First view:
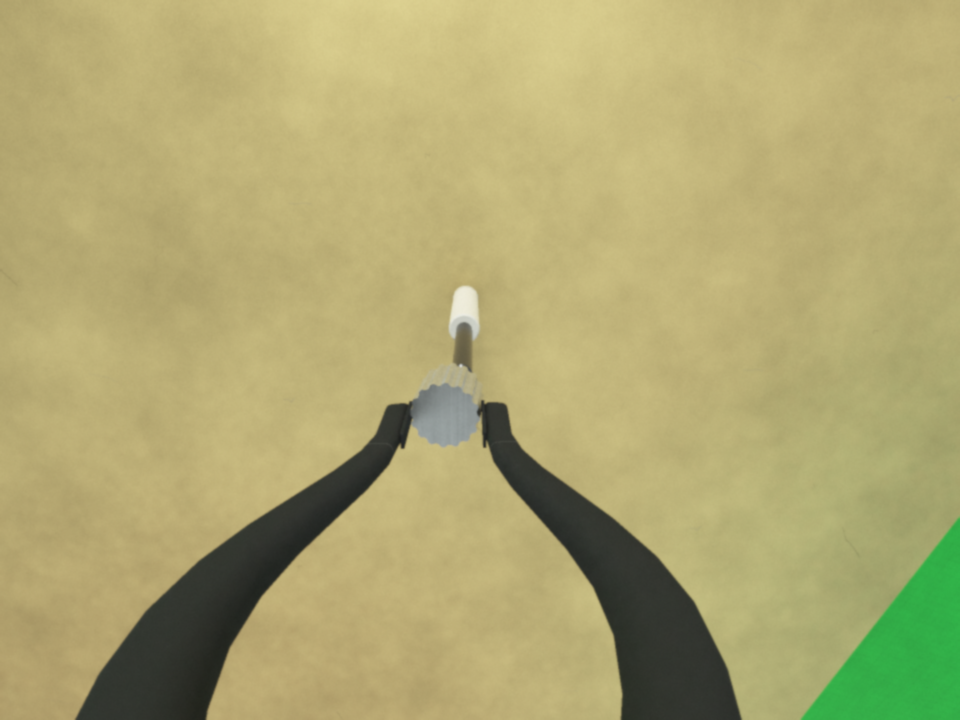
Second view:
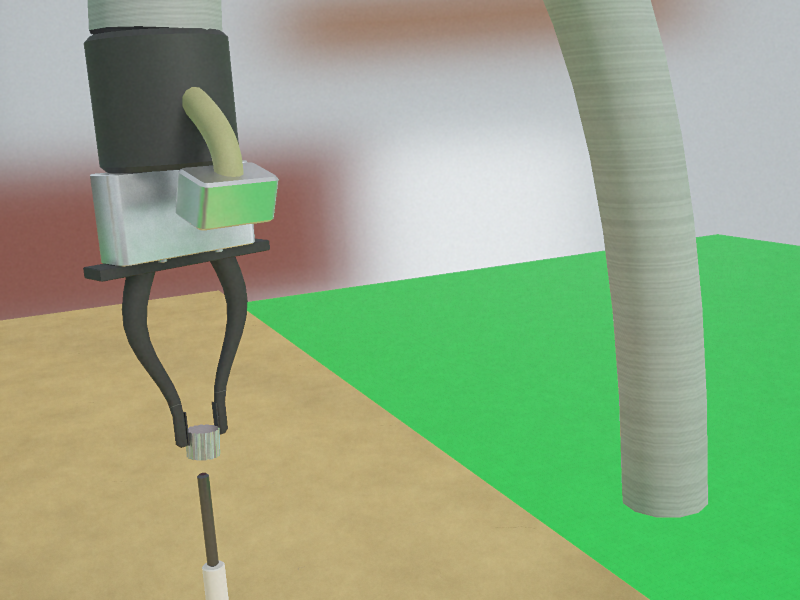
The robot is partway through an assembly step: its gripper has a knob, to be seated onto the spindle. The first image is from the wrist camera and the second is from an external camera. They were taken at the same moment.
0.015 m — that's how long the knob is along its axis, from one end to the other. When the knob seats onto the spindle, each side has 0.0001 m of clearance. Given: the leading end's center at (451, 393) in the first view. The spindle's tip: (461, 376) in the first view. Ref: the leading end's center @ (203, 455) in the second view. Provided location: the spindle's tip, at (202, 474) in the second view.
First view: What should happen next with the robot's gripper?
Tilt the knob's rear end 5° to the right, pivoting on its leading end. Shift the knob 2.6 mm to the right and 1.9 mm nearer to the camera. Then slide it straight on.
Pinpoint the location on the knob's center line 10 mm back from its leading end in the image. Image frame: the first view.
(447, 407)
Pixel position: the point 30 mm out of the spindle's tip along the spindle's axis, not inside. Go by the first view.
(459, 417)
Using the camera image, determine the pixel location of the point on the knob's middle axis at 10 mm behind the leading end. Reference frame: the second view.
(202, 438)
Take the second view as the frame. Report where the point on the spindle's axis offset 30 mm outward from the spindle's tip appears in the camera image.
(196, 423)
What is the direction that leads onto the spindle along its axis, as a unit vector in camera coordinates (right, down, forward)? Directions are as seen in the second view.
[0.06, 0.98, 0.21]
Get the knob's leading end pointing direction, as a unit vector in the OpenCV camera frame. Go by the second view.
[0.00, 0.99, 0.14]
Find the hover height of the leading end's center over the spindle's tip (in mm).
9.7
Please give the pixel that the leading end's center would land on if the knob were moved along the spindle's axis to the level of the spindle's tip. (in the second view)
(205, 471)
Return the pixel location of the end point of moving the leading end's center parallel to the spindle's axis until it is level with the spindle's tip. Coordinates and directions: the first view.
(453, 381)
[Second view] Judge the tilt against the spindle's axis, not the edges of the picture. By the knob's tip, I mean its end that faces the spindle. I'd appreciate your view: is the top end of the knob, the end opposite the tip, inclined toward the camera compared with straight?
No
